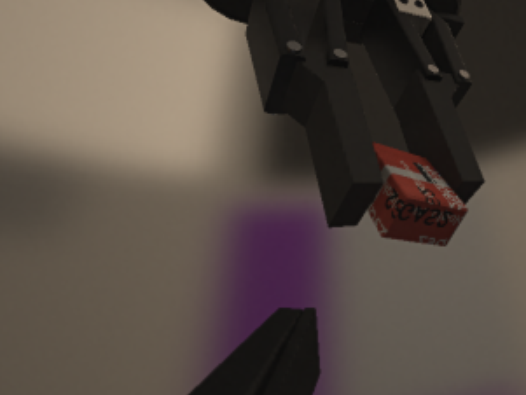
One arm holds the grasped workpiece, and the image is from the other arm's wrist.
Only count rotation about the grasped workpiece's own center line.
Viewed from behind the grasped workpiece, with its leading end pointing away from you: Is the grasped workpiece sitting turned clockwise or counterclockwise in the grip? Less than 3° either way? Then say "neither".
counterclockwise
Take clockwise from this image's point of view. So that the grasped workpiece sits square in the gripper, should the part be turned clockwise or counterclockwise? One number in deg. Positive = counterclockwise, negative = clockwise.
14.5
